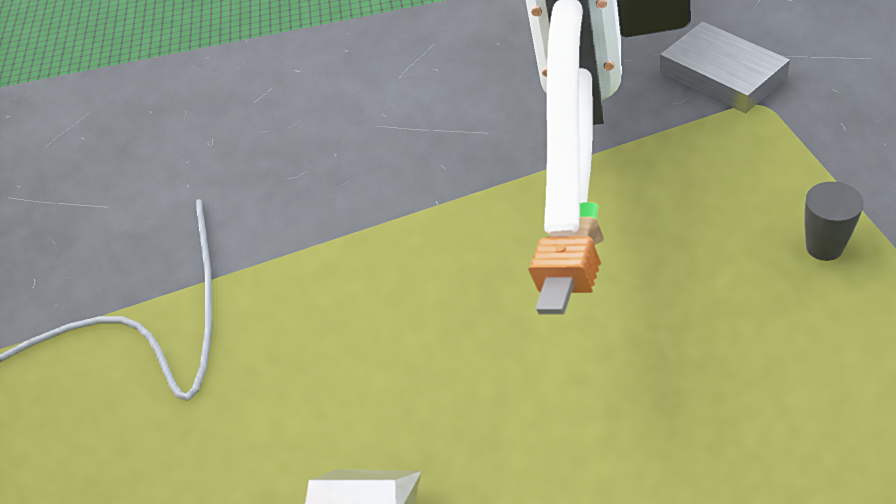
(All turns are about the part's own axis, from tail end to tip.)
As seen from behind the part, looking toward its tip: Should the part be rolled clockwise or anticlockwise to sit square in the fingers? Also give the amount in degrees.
anticlockwise, 9.6°
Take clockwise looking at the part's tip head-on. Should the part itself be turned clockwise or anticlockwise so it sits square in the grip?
clockwise
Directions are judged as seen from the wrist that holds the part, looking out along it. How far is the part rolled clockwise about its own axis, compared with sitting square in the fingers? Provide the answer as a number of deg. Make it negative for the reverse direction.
9.6
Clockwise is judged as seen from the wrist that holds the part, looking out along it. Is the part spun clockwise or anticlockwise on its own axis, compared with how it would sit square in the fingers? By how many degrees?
clockwise, 9.6°
